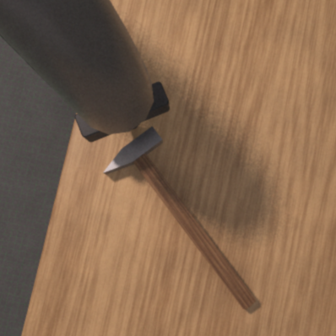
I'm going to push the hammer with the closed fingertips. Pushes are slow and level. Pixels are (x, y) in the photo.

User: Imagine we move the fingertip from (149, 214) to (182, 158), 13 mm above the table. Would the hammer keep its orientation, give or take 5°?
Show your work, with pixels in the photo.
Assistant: In the photo, it goes mostly up.
The center of mass is at (145, 162).
The push's line passes right of the center of mass.
Pushing up, right of the center of mass, turns it counterclockwise.
Answer: No.
